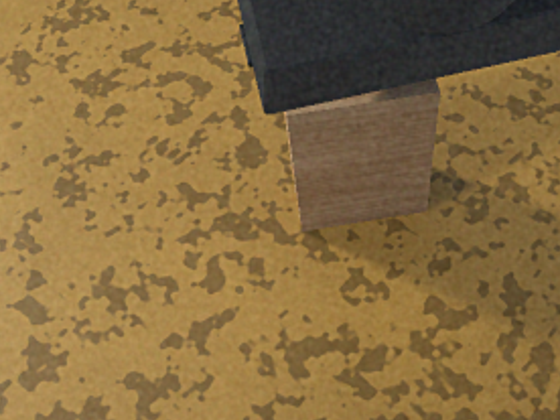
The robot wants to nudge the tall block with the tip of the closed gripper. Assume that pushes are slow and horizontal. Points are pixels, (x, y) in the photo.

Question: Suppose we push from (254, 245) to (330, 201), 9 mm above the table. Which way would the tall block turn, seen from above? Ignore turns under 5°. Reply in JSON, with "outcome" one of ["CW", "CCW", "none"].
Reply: {"outcome": "none"}

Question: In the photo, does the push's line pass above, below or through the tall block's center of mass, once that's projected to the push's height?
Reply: Through it
